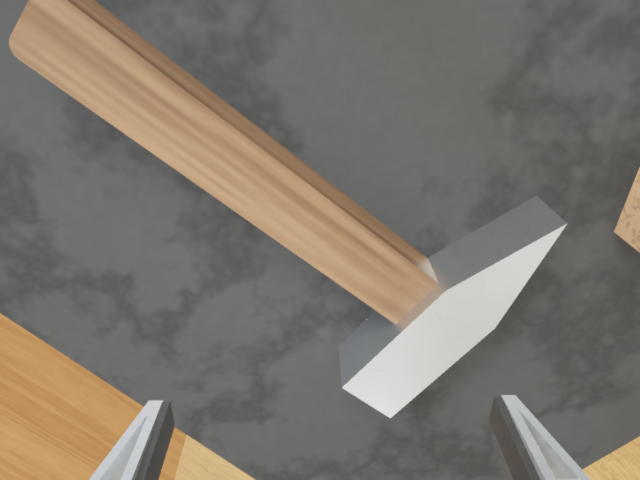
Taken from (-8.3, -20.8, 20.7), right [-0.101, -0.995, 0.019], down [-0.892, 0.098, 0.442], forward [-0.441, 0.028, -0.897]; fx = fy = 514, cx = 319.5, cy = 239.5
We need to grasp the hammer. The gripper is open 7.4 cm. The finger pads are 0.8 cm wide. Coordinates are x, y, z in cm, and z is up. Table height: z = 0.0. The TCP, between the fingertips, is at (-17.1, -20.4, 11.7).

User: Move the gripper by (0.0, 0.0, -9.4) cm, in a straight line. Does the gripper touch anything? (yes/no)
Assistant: no

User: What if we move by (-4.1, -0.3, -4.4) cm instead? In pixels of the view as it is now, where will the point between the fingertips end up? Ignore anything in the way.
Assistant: (346, 404)

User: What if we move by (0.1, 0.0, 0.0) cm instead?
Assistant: (332, 407)

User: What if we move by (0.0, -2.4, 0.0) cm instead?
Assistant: (434, 401)

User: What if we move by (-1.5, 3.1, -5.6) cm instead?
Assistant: (240, 330)
